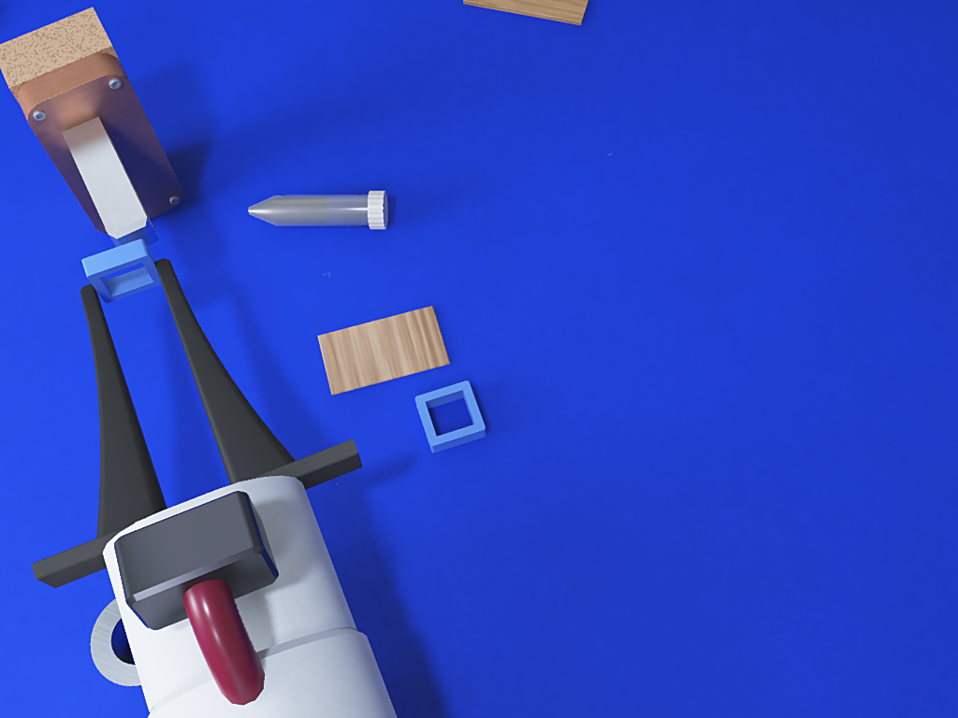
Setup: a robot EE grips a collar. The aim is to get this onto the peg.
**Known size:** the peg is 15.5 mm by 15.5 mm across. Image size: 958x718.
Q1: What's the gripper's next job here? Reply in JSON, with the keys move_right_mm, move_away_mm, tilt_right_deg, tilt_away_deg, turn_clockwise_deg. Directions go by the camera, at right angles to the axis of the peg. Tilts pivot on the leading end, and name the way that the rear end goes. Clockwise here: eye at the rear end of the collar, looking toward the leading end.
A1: {"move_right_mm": 8.5, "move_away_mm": -3.3, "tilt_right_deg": 5, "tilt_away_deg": -6, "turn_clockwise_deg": -1}
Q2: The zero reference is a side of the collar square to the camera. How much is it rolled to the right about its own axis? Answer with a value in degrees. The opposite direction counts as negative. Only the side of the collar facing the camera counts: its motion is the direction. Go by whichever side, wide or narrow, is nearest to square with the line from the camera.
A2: -7
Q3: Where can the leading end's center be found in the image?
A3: (121, 263)
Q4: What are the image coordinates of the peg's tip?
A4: (136, 240)
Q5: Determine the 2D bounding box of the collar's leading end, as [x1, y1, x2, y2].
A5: [80, 237, 159, 287]
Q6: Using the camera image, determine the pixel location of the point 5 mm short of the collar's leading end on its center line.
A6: (124, 273)
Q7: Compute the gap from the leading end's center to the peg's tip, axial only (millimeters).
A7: 5 mm
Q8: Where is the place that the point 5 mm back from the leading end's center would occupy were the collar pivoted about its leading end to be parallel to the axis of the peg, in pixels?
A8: (125, 272)
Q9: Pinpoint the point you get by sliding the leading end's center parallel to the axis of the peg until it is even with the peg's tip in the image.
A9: (117, 254)
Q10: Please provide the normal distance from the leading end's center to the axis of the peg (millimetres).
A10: 9 mm
